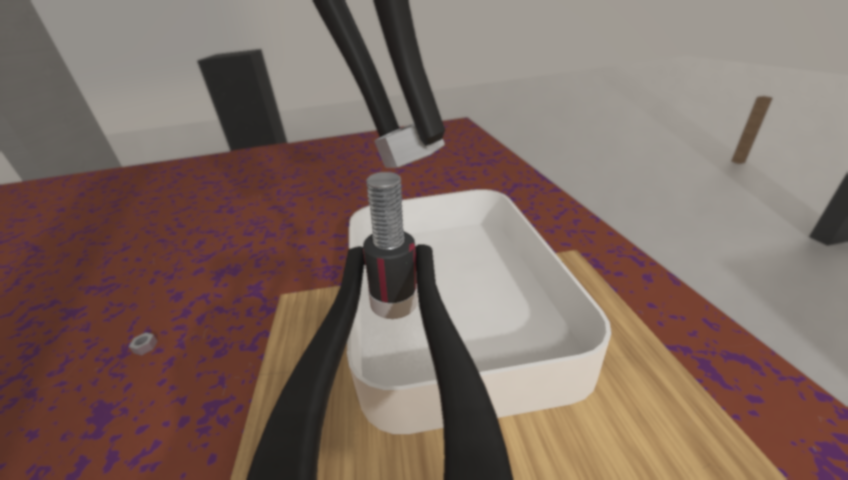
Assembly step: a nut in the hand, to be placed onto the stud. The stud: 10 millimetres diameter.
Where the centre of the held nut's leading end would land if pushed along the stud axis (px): (415, 167)

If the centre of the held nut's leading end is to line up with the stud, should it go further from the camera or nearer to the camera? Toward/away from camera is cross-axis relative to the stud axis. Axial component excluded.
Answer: Nearer

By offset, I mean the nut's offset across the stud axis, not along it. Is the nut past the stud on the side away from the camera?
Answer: Yes

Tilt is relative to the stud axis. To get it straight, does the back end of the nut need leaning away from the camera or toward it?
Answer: Toward the camera
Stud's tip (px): (383, 178)
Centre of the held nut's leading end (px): (414, 156)

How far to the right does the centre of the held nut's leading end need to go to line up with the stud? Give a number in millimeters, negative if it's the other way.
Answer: -9.3

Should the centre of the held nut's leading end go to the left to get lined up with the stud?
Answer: Yes
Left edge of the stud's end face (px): (366, 179)

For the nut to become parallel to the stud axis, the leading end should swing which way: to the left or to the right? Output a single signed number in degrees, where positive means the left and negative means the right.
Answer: 19
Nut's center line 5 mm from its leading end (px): (408, 140)
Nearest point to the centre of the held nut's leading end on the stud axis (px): (382, 167)
